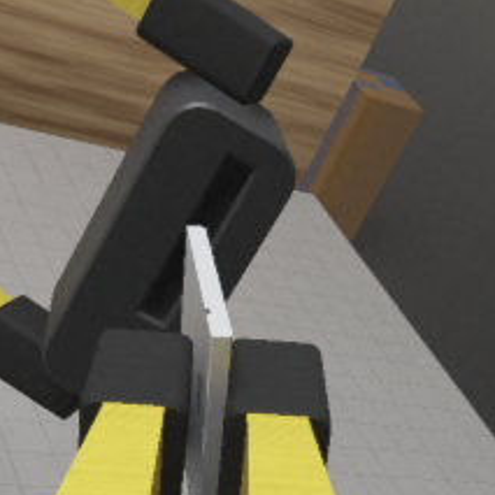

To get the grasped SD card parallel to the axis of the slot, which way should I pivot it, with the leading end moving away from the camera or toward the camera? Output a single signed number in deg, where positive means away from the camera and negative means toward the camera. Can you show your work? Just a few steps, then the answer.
If it were straight, the grasped SD card would be seen about 22° from end-on
It's seen about 23° from end-on
Its tail end leans 23 - 22 = 1° away from the camera, so its leading end points toward the camera
Answer: +1

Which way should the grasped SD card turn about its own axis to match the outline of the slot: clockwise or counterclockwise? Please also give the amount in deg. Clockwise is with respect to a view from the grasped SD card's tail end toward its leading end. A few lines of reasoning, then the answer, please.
Across its leading end, its midline runs from [181, 319] to [198, 320]
Matched to the slot, that would run from [182, 316] to [197, 323]
So it's rolled about 26° counterclockwise
Answer: clockwise, 26°

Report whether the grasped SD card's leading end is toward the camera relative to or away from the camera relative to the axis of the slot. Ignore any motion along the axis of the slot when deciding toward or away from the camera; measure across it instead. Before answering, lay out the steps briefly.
Leading end at [189, 320], slot at [195, 243]
Gap along the axis ≈ 25.3 mm
Pushed straight in, it lands at [183, 253]
Its miss has a component of 8.7 px away from the camera
Scale that way ≈ 6.79 px/mm
Offset = 8.7 / 6.79 = 1.3 mm
Answer: away

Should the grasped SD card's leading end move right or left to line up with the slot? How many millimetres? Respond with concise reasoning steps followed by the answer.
Leading end at [189, 320], slot at [195, 243]
Gap along the axis ≈ 25.3 mm
Pushed straight in, it lands at [183, 253]
Its miss has a component of 12.9 px left
Scale that way ≈ 6.98 px/mm
Offset = 12.9 / 6.98 = 1.8 mm
Answer: right, 1.8 mm

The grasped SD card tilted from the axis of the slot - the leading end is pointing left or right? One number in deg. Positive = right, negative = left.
-2

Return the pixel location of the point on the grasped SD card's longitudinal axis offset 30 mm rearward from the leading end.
[211, 435]

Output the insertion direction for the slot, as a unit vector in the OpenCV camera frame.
[-0.06, -0.52, 0.85]

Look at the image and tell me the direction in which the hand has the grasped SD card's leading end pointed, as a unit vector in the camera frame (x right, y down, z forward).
[-0.10, -0.53, 0.84]

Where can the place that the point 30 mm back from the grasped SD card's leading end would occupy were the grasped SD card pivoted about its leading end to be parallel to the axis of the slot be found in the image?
[200, 430]

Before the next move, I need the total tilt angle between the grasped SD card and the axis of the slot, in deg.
3°
